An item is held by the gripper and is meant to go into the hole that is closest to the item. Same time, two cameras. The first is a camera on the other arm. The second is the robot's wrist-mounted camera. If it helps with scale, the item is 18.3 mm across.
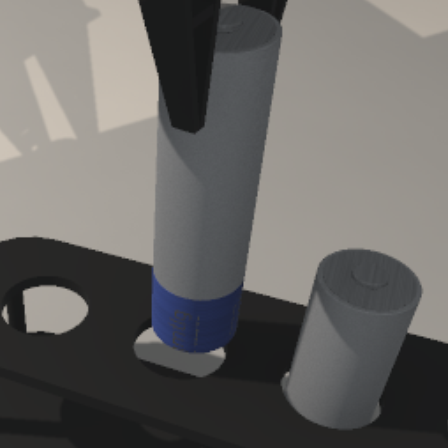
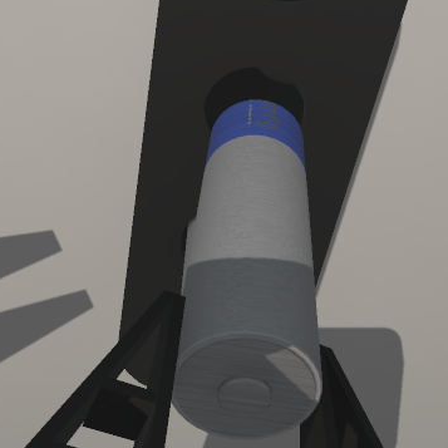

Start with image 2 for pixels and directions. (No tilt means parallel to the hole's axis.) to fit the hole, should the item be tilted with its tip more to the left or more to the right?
left
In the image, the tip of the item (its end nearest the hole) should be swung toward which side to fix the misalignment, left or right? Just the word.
left
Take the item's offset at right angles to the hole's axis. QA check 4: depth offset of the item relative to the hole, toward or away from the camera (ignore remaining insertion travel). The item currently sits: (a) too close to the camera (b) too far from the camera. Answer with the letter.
b
